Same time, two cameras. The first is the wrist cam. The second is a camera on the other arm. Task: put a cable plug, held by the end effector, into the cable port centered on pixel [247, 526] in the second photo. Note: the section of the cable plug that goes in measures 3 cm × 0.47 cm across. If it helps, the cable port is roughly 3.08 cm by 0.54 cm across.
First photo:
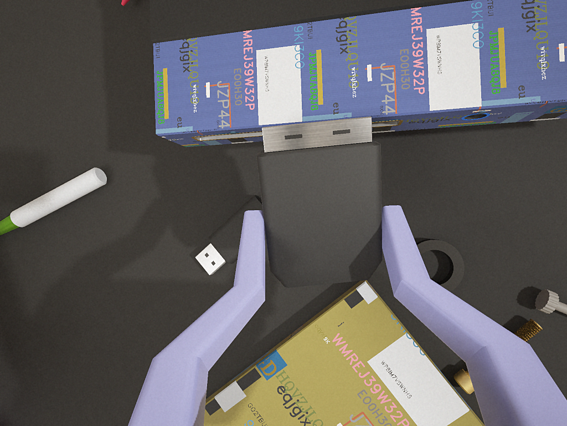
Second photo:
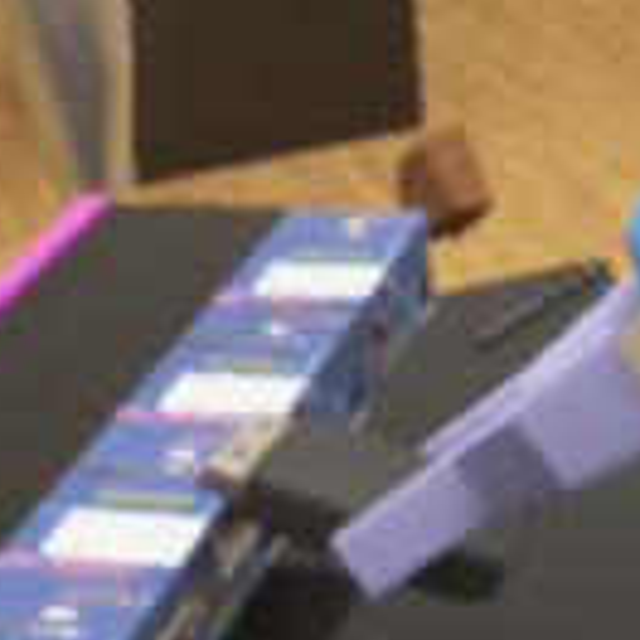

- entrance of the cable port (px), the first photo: (349, 126)
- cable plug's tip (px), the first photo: (315, 121)
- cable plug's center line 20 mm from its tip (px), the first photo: (320, 190)
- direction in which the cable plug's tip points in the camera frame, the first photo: [-0.09, -0.94, -0.31]
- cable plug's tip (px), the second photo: (228, 445)
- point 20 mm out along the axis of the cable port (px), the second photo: (359, 535)
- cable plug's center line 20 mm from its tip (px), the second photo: (343, 489)
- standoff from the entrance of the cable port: 2.6 mm
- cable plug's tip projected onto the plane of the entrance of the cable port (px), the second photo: (213, 444)
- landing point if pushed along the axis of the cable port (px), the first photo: (315, 111)
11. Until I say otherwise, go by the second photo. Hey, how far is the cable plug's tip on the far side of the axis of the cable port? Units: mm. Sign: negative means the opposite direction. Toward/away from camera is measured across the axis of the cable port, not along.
-18.4
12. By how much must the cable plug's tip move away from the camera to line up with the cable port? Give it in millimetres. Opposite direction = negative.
18.4
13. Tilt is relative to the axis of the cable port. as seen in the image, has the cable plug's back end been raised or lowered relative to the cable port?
it's been lowered.
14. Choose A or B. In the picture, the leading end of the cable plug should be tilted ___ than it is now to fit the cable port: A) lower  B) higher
A
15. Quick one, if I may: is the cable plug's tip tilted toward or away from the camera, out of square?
Toward
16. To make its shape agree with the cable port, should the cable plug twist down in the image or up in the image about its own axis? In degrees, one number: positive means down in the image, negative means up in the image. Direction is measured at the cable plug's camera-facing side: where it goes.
11.0
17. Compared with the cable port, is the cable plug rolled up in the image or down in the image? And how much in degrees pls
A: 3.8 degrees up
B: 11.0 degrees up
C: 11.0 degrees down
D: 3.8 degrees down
B
